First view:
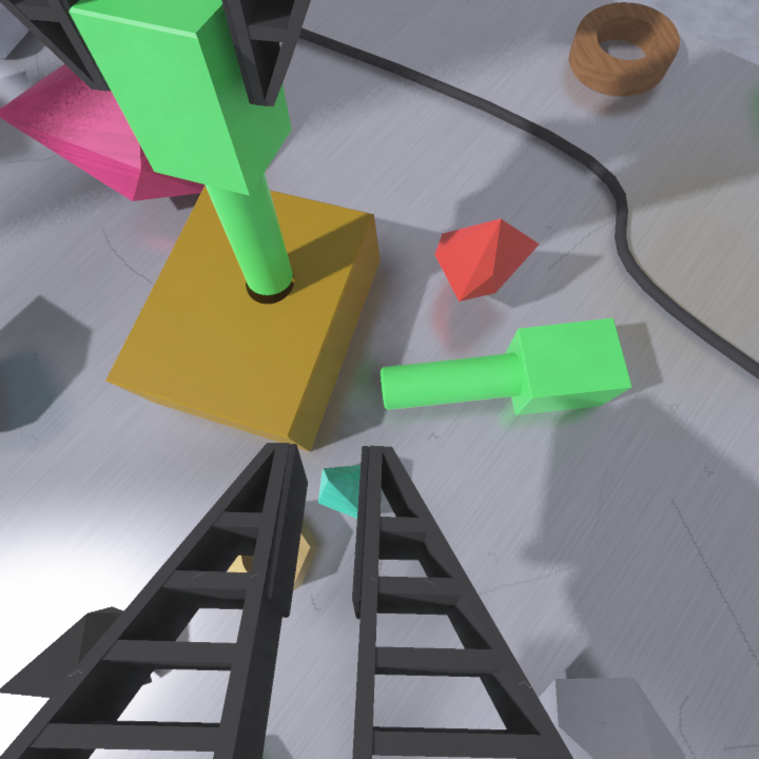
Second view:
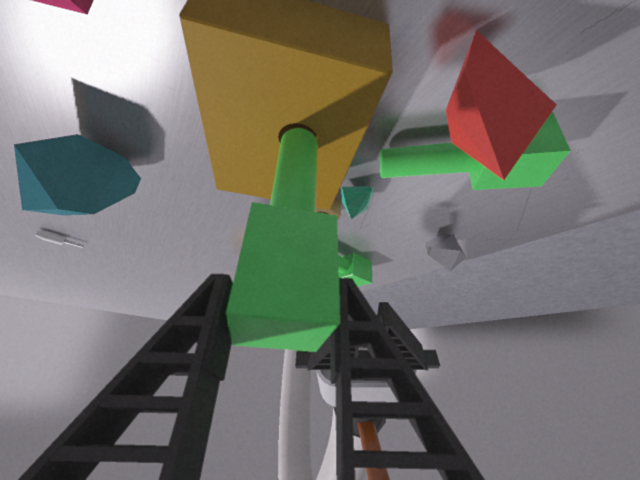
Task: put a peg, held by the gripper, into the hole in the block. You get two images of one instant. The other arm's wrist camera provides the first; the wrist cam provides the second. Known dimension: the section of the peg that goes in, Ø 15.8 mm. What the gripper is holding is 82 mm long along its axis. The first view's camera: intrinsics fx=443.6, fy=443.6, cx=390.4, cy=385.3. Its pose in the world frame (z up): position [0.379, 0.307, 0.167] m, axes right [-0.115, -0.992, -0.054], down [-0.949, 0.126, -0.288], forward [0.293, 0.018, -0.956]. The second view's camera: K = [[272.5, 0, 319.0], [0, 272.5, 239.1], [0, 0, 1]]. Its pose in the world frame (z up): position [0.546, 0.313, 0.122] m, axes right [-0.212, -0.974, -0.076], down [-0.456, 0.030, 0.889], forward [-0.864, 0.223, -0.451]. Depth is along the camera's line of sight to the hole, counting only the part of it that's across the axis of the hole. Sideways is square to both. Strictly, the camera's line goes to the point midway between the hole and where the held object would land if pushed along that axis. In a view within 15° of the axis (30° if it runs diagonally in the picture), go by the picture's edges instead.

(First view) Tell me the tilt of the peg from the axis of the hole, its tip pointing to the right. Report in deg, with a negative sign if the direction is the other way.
-8
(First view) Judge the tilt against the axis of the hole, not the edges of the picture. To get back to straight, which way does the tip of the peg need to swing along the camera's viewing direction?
Away from the camera
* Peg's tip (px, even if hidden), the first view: (270, 278)
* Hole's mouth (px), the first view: (270, 281)
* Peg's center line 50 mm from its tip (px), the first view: (224, 146)
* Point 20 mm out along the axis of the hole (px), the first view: (249, 248)
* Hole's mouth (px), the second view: (298, 139)
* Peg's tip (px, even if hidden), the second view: (299, 143)
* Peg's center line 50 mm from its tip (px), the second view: (289, 236)
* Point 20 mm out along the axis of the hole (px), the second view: (292, 175)
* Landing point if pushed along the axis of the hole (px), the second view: (300, 139)
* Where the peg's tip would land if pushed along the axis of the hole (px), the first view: (272, 281)
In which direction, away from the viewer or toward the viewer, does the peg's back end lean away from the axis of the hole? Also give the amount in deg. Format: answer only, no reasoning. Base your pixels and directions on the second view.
Toward, 10 degrees
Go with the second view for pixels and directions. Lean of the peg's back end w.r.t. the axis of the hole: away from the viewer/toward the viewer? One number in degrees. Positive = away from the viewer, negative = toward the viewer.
-10
